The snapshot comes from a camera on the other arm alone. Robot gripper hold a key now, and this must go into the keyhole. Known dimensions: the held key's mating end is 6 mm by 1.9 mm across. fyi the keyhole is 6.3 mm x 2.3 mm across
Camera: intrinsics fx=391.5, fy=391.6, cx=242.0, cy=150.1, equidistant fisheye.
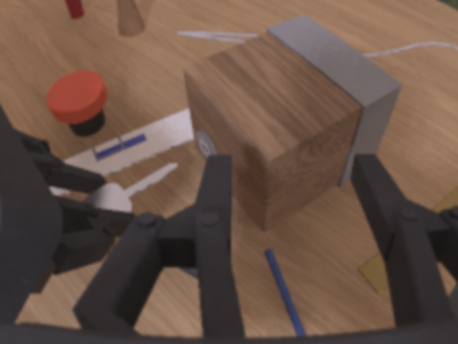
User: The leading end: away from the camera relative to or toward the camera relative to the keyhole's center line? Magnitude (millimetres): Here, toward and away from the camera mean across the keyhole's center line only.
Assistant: Hard to tell from this view: probably between 7.0 mm toward and 7.0 mm away. A closer look or another angle would help.
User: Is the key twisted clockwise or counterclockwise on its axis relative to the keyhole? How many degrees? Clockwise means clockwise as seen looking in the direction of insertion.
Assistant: Can't tell exactly from this view: somewhere between 22 degrees clockwise and 45 degrees counterclockwise. I'd look again from closer, or from another side.
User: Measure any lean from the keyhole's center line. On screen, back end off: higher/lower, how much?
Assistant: Lower, 3°
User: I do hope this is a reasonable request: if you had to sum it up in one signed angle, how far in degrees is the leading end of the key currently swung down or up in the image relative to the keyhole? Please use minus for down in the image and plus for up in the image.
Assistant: +3°
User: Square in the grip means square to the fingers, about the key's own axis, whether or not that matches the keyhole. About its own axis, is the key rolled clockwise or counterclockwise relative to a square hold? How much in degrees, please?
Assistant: Can't tell exactly from this view: probably between 29 degrees clockwise and 38 degrees counterclockwise. A closer look or another angle would help.
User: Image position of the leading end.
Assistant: (177, 165)
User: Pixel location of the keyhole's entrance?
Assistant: (205, 148)
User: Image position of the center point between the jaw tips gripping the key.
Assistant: (114, 203)
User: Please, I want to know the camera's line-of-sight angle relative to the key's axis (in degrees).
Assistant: 79 degrees
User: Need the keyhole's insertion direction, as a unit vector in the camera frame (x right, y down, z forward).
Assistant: [0.82, -0.45, 0.35]
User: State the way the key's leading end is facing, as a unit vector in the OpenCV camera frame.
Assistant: [0.80, -0.49, 0.35]
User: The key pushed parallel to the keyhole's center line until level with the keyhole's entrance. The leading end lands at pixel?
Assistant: (205, 150)
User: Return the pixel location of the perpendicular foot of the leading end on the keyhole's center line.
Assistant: (176, 163)
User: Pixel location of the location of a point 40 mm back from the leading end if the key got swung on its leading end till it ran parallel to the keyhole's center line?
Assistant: (112, 199)
